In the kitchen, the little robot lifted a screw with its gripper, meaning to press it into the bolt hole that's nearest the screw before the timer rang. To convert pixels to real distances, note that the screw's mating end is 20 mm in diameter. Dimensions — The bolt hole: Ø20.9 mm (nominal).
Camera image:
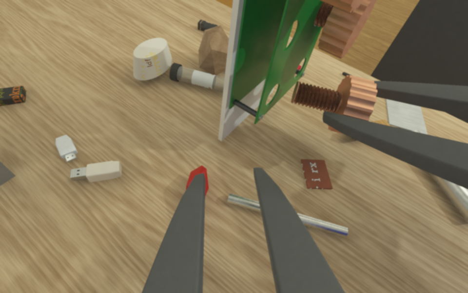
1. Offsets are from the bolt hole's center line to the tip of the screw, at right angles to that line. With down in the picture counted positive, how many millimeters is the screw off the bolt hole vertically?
-10.4 mm

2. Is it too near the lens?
No

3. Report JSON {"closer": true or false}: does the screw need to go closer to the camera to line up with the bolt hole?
{"closer": true}

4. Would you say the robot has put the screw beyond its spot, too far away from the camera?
Yes

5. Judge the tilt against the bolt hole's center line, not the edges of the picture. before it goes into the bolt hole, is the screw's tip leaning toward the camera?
yes

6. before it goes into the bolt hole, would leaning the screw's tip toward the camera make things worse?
yes

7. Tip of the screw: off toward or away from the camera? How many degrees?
Toward, 17°

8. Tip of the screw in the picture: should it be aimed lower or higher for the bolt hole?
higher
